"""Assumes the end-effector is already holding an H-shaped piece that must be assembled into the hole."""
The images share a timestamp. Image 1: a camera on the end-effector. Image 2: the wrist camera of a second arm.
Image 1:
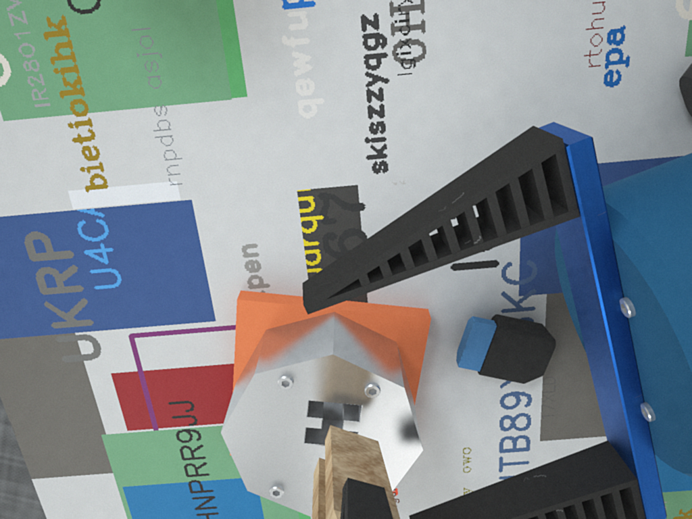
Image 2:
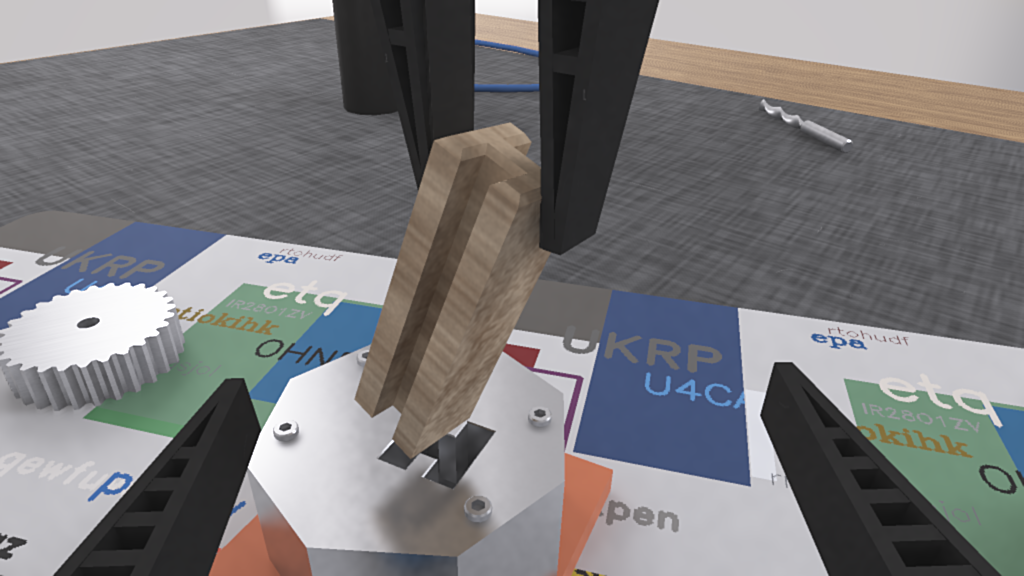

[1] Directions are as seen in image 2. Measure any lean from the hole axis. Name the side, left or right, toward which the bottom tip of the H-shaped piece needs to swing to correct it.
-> right
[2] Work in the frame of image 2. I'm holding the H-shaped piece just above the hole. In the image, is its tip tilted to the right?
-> No
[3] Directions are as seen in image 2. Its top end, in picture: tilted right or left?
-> right
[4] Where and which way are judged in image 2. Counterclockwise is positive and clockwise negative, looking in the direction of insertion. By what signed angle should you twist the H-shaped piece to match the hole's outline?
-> +13°
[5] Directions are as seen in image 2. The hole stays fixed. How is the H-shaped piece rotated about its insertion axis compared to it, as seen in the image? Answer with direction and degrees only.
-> clockwise 13 degrees
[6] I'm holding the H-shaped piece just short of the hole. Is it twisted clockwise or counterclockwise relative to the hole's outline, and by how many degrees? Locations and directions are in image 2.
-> Clockwise, 13 degrees.
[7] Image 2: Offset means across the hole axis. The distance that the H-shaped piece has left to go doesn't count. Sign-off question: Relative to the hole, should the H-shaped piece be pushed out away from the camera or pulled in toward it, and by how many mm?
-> Out away from the camera, 2.5 mm
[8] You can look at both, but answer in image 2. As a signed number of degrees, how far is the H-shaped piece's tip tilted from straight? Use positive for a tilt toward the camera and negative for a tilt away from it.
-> -12°
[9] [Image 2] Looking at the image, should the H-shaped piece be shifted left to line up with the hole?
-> No
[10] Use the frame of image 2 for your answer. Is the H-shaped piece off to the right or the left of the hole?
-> It's off to the left.
